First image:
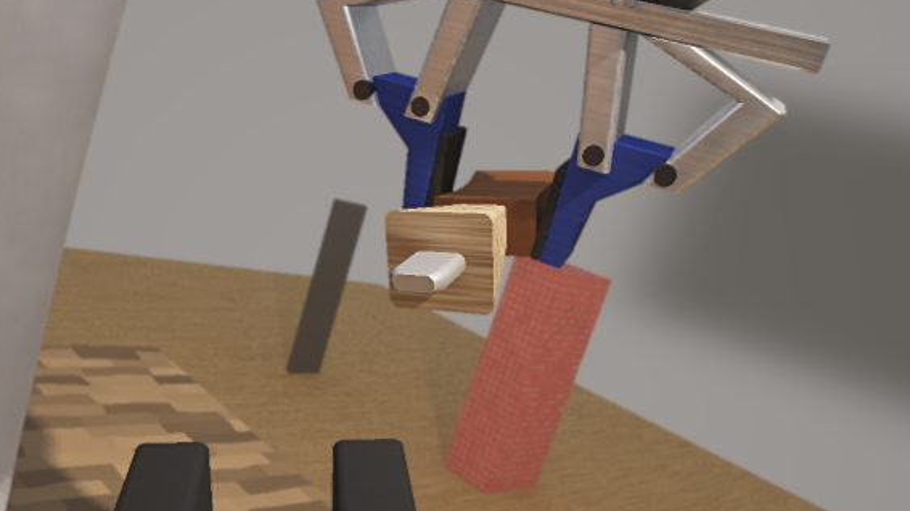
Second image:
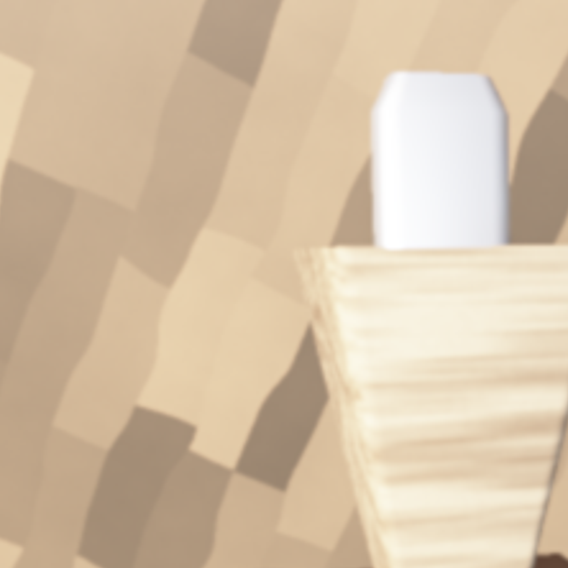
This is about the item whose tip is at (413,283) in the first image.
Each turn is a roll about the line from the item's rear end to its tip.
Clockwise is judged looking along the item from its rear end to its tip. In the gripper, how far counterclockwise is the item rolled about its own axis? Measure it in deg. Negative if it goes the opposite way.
-16
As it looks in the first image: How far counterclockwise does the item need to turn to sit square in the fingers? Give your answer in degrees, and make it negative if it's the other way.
-16
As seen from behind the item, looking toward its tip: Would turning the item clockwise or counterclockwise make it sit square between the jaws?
counterclockwise
